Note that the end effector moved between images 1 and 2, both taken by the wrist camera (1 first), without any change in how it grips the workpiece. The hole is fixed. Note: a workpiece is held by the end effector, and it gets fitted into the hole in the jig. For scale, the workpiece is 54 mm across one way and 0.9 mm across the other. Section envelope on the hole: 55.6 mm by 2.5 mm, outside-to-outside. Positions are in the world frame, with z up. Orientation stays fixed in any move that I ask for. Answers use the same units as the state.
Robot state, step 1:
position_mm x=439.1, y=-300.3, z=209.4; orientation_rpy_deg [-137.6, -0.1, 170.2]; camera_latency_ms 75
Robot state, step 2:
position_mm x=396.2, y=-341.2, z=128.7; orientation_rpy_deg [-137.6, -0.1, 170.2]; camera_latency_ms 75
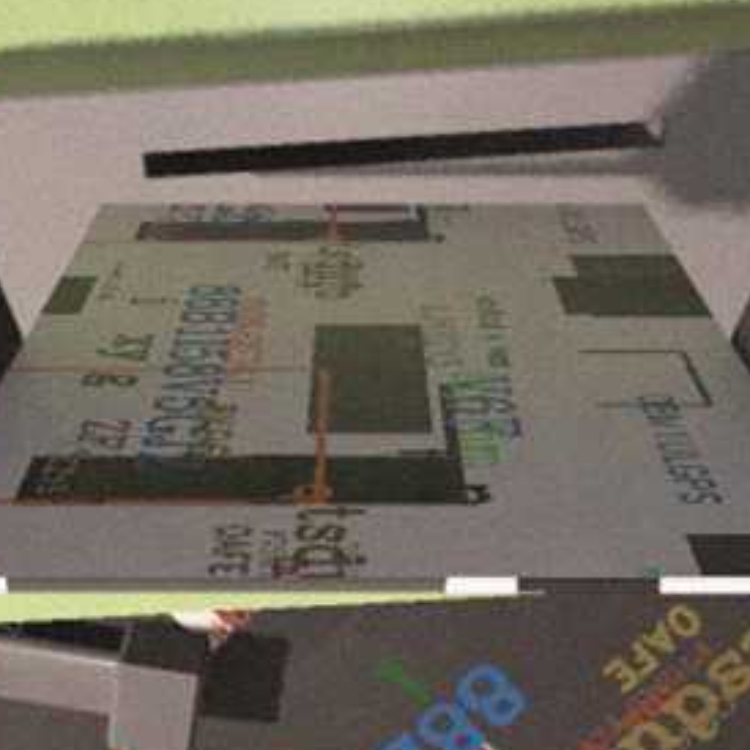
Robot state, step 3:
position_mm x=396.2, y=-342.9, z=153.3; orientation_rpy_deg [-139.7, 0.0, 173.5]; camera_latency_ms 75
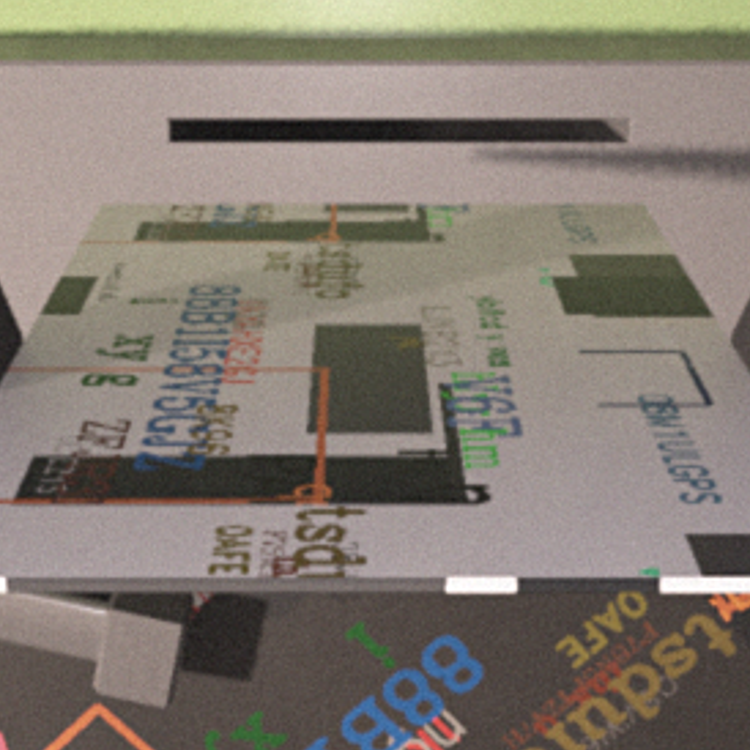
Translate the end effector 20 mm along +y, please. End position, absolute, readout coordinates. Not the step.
x=396.2, y=-322.9, z=153.3
